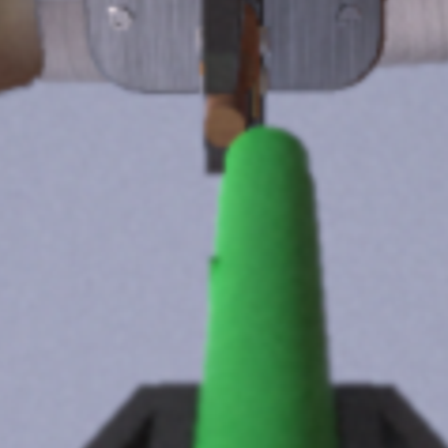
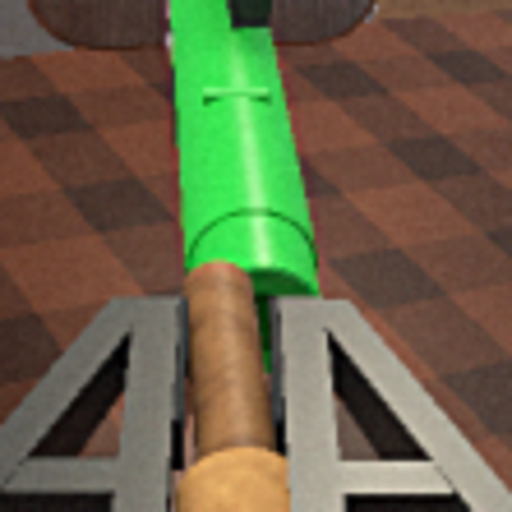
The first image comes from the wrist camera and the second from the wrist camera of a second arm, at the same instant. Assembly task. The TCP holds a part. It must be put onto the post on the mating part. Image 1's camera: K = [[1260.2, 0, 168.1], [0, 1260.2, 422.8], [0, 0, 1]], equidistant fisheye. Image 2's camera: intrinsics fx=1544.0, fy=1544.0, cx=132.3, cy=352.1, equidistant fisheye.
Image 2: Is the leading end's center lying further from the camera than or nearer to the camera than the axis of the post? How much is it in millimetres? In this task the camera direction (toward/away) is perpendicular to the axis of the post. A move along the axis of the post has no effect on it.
Further, 6 mm
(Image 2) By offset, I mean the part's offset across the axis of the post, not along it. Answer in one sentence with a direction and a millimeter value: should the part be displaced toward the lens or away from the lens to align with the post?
It should be displaced 6 mm toward the lens.
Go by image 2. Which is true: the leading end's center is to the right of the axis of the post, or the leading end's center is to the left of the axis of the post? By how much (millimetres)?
Right, 3 mm
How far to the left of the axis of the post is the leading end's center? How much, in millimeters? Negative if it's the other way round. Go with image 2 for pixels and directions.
-3
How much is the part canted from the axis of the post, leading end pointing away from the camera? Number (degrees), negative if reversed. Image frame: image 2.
0
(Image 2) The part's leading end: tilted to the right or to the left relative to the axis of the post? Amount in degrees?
Left, 1°
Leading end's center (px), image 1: (268, 164)
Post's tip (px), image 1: (224, 127)
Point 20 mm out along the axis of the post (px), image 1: (219, 190)
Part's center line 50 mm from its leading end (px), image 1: (267, 389)
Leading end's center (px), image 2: (259, 323)
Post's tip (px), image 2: (217, 290)
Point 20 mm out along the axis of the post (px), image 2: (203, 170)
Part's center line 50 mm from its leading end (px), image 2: (225, 70)
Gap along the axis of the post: 4 mm
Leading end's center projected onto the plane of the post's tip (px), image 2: (263, 349)
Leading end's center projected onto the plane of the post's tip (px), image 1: (267, 153)
